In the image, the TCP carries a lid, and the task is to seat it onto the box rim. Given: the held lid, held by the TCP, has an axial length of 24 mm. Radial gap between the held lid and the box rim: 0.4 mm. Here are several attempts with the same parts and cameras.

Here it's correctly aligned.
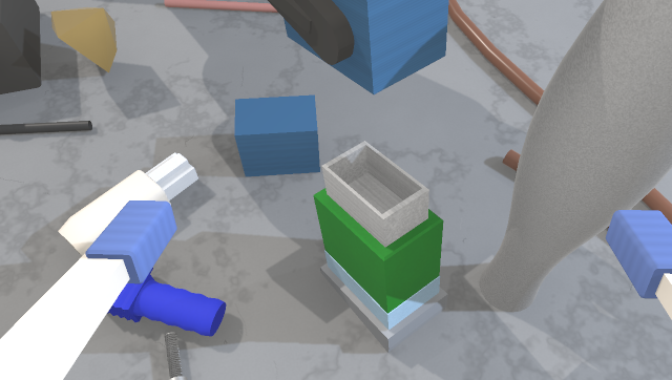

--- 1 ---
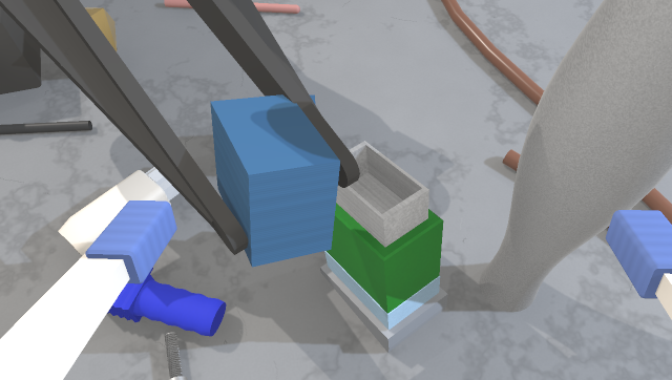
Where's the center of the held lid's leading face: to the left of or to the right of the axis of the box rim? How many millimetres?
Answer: left, 27.4 mm
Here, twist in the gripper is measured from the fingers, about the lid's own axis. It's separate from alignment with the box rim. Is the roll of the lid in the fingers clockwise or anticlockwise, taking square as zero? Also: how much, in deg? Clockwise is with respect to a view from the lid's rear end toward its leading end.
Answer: clockwise, 13°
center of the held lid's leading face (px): (271, 218)
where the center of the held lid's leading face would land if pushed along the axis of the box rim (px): (276, 232)
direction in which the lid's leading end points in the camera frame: [-0.11, 0.74, 0.67]

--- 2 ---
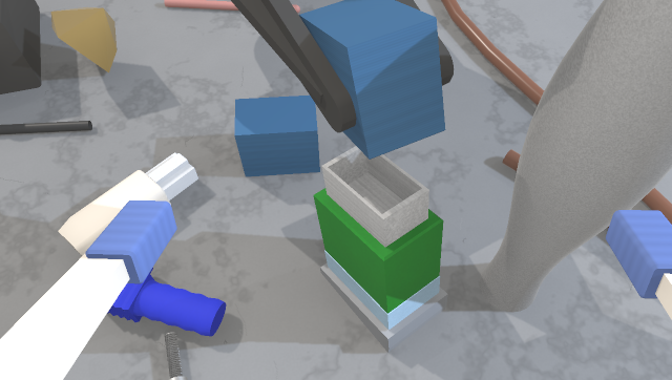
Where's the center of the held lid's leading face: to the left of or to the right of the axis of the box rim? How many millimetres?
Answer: right, 2.5 mm
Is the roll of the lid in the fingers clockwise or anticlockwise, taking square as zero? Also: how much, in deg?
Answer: clockwise, 7°
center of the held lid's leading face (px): (379, 120)
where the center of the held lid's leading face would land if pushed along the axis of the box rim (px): (383, 177)
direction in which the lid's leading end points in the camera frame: [0.18, 0.74, 0.64]

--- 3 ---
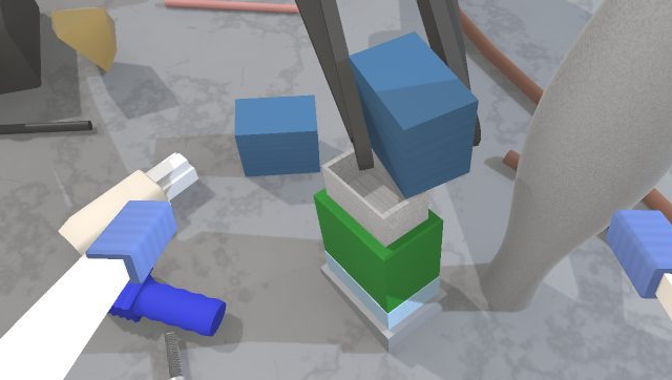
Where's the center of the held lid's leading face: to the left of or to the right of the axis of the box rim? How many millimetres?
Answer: right, 10.4 mm
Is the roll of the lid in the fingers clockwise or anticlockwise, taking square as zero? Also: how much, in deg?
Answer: anticlockwise, 13°
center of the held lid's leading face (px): (411, 149)
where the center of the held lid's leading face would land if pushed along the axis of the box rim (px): (411, 154)
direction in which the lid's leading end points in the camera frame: [0.10, 0.54, 0.83]

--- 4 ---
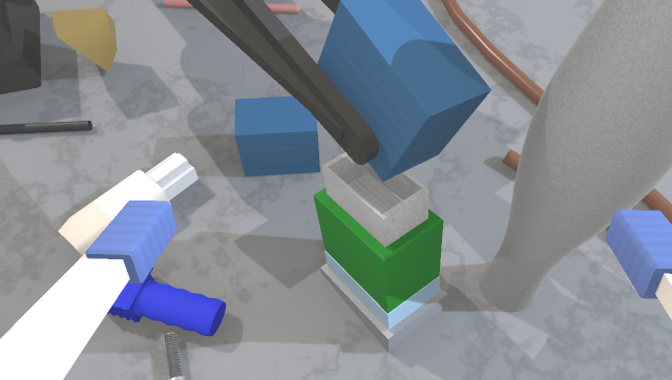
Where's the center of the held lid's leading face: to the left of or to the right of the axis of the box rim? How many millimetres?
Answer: right, 1.6 mm
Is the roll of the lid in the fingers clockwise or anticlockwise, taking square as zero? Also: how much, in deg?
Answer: clockwise, 2°
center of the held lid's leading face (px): (375, 119)
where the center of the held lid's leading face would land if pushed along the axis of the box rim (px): (379, 173)
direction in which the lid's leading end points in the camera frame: [-0.32, 0.40, 0.86]

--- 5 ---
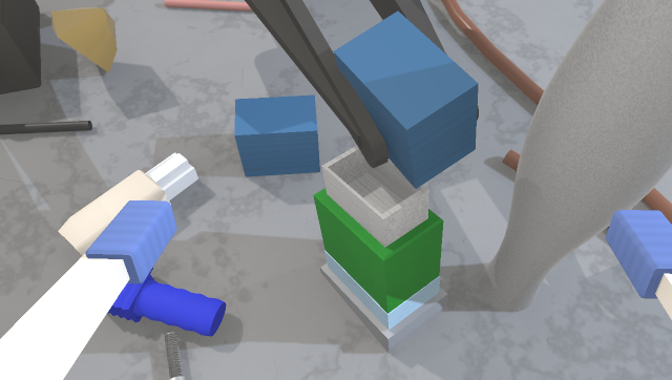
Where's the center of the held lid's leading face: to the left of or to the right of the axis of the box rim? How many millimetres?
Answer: right, 10.5 mm
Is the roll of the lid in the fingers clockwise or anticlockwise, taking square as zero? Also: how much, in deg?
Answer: anticlockwise, 6°
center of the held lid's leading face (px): (411, 133)
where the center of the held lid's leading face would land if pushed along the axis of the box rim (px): (411, 153)
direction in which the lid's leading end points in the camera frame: [0.18, 0.41, 0.89]

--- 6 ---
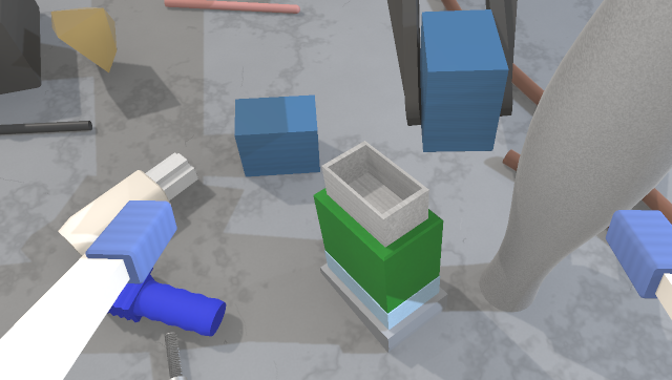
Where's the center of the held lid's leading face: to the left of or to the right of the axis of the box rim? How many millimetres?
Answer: right, 21.8 mm
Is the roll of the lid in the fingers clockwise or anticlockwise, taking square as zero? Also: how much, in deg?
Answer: anticlockwise, 3°
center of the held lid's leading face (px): (452, 118)
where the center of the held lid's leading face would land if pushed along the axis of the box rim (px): (452, 123)
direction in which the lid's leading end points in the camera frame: [0.05, 0.64, 0.77]

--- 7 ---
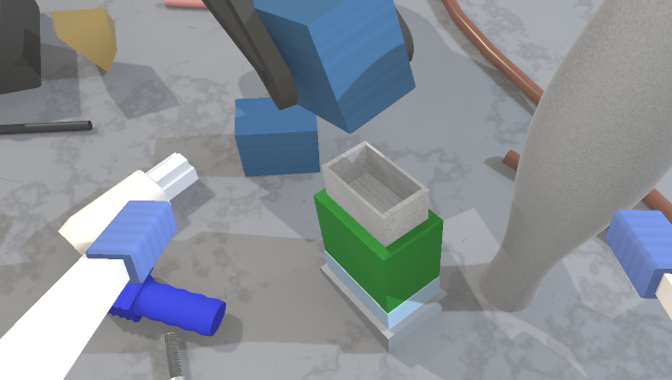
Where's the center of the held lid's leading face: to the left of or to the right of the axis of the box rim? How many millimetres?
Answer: left, 4.8 mm
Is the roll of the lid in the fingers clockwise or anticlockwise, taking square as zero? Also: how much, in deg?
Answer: anticlockwise, 9°
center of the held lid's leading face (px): (345, 93)
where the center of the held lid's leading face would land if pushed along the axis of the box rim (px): (354, 171)
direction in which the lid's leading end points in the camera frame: [0.31, 0.64, 0.70]
